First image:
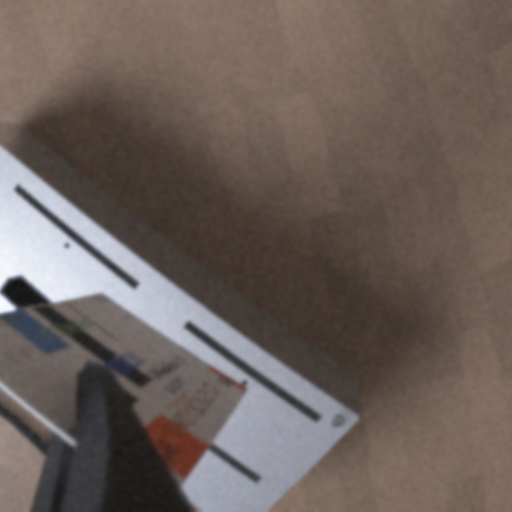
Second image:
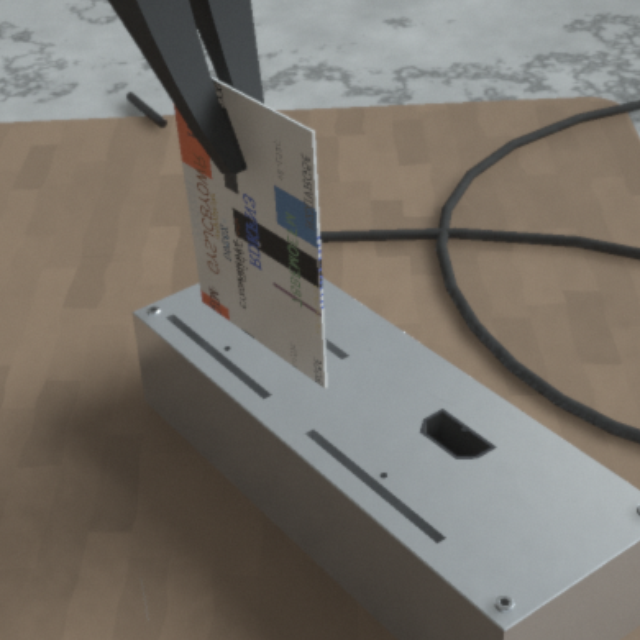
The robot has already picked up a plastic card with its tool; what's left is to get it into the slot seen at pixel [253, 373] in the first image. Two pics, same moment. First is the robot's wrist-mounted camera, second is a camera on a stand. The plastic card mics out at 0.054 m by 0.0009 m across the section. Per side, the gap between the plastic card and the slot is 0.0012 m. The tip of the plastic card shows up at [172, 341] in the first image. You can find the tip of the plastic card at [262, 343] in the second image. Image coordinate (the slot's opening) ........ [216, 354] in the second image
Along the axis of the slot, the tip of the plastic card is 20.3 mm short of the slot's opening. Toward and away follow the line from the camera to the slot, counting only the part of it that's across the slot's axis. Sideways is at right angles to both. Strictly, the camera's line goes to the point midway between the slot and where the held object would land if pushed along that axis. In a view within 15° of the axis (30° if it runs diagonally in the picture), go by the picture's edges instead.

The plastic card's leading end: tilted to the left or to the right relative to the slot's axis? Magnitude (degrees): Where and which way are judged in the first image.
right, 4°
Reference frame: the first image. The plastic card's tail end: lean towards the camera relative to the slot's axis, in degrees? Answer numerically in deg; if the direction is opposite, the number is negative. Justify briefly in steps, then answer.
Leading end at [172, 341]
50 mm back along its center line: [113, 376]
If it were straight, that would be at [116, 402]
The difference has a component of 19.3 px nearer to the camera
At about 3.83 px/mm, that's 19.3 / 3.83 = 5.0 mm
Its tail end leans asin(5.0 / 50) = 6° that way, so its leading end points further from the camera
=> 6
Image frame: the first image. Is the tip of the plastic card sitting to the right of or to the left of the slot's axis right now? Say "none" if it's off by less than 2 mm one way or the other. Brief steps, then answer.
Leading end at [172, 341], slot at [253, 373]
Gap along the axis ≈ 20.3 mm
Pushed straight in, it lands at [187, 324]
Its miss has a component of 81.4 px to the left
Scale that way ≈ 3.0 px/mm
Offset = 81.4 / 3.0 = 27.1 mm
=> left
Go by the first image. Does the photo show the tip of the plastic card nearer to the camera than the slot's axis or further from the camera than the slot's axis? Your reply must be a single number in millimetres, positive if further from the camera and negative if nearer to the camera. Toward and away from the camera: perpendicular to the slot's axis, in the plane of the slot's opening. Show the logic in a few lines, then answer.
The first image: leading end at [172, 341], slot at [253, 373]
The second image: leading end at [262, 343], slot at [216, 354]
Let g be the gap along the axis, d the offset away from the first image's camera, and s the offset to the right in the first image
s ≈ -27.1 mm
In the first image it looks -1.3 mm out along the axis: 0.36 g + 0.92 d + 0.16 s = -1.3
In the second image it looks 2.0 mm out along the axis: 0.8 g + 0.38 d + 0.46 s = 2.0
Solving: g = 20.3 mm, d = -4.6 mm
=> -4.6
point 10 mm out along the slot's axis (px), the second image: [213, 329]
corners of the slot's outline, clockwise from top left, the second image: [165, 317], [173, 314], [272, 395], [263, 399]
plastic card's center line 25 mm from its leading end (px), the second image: [255, 279]
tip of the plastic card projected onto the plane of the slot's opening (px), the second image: [265, 396]
